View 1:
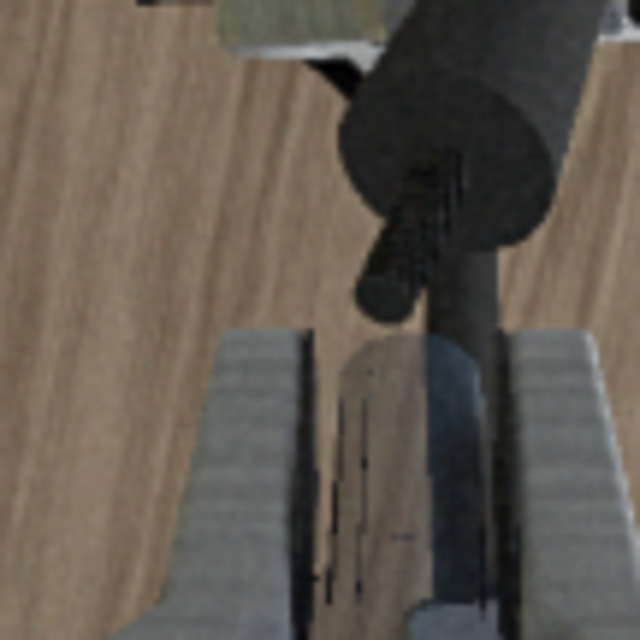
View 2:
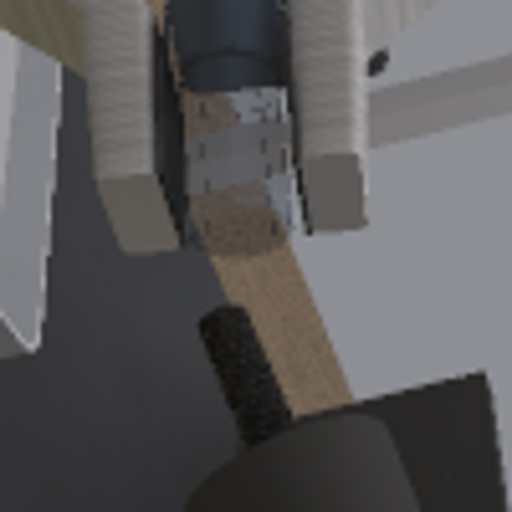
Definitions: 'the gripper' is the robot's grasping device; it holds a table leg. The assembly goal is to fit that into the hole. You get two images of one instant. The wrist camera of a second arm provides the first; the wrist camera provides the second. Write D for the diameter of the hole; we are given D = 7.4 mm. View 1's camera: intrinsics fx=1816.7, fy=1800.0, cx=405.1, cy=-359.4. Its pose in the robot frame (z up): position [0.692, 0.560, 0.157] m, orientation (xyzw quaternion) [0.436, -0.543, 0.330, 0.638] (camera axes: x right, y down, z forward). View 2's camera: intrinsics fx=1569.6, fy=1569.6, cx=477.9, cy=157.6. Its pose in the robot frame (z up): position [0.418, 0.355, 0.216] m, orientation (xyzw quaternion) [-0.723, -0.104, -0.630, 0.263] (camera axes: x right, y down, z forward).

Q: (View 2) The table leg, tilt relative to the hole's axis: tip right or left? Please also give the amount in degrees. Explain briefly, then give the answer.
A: Tip at (221, 317)
20 mm back along its center line: (288, 475)
If it were straight, that would be at (233, 490)
The difference has a component of 55.9 px right
At about 9.7 px/mm, that's 55.9 / 9.7 = 5.8 mm
Its tail end leans asin(5.8 / 20) = 17° that way, so its tip points left
=> Left, 17°
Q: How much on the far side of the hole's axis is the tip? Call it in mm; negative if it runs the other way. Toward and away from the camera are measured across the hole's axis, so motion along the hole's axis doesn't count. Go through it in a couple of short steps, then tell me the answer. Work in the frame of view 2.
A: Tip at (221, 317), hole at (241, 233)
Gap along the axis ≈ 11.3 mm
Pushed straight in, it lands at (215, 228)
Its miss has a component of 7.1 px towards the camera
Scale that way ≈ 4.24 px/mm
Offset = 7.1 / 4.24 = 1.7 mm
=> -1.7
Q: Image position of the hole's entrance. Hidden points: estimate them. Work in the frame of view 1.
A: (410, 384)
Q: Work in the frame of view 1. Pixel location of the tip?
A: (382, 302)
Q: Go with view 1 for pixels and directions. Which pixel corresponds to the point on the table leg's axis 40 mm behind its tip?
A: (497, 47)
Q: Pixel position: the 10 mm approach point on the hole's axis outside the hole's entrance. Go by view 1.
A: (411, 298)
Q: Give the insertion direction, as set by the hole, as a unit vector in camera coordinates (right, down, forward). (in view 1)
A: [-0.02, 0.41, -0.91]
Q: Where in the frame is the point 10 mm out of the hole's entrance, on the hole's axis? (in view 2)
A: (247, 311)
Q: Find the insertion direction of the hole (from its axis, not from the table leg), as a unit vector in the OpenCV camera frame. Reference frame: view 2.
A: [-0.15, -0.85, 0.51]
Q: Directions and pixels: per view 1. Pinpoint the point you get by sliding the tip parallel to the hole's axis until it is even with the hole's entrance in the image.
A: (378, 401)
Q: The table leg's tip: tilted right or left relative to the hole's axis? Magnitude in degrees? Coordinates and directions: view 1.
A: Left, 17°
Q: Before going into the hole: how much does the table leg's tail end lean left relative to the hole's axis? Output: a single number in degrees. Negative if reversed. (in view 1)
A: -17
